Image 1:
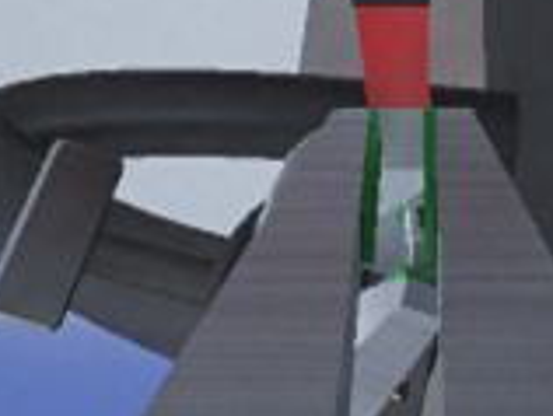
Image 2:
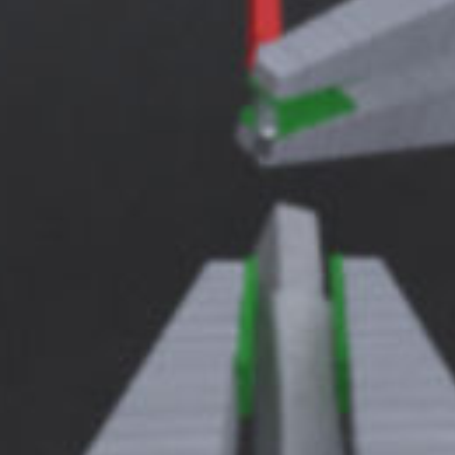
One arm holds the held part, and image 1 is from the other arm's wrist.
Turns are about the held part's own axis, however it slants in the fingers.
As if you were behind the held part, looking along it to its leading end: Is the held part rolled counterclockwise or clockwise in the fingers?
clockwise

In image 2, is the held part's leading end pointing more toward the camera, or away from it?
away

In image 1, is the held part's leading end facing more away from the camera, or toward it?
toward

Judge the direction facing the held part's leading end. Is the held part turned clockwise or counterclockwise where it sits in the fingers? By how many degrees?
23° counterclockwise

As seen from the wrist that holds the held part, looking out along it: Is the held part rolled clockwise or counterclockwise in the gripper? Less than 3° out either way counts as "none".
clockwise
